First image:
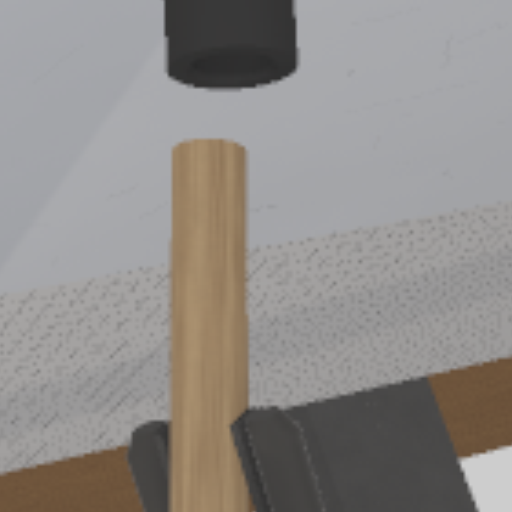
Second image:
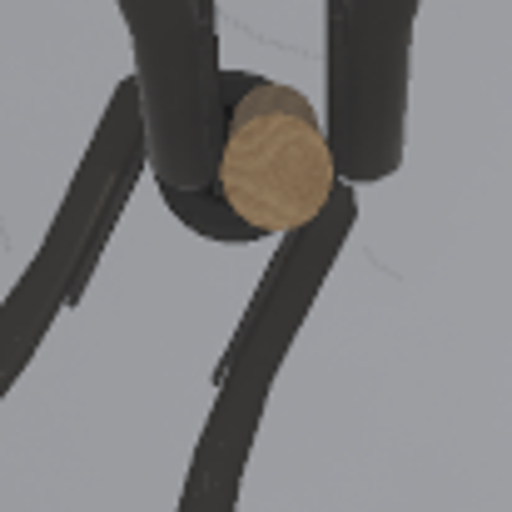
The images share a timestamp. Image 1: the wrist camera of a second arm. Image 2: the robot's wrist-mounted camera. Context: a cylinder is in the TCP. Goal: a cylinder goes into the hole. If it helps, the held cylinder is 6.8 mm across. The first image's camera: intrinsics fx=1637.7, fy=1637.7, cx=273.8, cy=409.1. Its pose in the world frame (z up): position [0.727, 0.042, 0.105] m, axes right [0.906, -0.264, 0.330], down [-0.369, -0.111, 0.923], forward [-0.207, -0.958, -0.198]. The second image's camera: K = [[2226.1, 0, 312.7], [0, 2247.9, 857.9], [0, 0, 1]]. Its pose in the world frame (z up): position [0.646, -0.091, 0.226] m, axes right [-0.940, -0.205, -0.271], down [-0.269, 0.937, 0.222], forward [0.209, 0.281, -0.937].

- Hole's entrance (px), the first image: [232, 68]
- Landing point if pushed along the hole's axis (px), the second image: [275, 132]
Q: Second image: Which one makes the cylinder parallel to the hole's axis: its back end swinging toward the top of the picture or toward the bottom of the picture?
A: Up
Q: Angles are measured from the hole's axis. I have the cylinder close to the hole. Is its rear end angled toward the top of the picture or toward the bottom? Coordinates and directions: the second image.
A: Bottom
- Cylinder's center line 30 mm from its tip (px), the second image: [276, 160]
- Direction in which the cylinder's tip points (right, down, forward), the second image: [-0.02, -0.37, 0.93]
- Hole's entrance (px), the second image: [229, 153]
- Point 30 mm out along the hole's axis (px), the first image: [250, 404]
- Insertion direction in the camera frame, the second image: [-0.02, -0.28, 0.96]
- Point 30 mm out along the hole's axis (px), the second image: [220, 144]
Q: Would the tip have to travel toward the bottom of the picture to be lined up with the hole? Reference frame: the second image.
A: Yes
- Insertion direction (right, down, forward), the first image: [-0.06, -0.99, 0.12]
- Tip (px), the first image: [208, 152]
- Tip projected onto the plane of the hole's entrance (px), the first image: [205, 81]
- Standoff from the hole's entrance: 6.6 mm
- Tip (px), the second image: [275, 130]
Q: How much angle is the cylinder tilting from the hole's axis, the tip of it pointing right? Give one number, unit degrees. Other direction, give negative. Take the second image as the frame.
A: 0
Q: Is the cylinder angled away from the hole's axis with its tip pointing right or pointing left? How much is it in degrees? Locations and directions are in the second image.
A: 0°
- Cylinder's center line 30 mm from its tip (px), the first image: [209, 482]
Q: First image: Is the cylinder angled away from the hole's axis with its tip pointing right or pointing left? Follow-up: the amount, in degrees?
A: Right, 3°
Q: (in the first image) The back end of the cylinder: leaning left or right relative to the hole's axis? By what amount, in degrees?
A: Left, 3°
